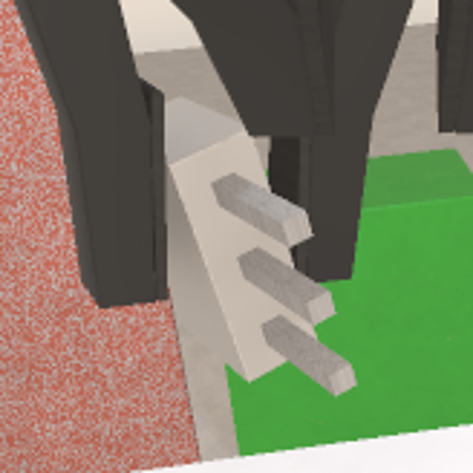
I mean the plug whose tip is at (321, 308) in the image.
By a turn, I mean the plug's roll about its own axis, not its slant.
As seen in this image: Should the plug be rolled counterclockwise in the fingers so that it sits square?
No
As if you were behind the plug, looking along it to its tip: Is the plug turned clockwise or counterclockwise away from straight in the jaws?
Clockwise
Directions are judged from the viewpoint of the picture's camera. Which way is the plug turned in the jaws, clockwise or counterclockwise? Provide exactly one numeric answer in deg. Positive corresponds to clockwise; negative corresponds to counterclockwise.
-19.4
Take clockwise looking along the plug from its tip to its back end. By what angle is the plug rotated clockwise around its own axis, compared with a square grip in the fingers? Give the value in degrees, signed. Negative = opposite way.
-19.4
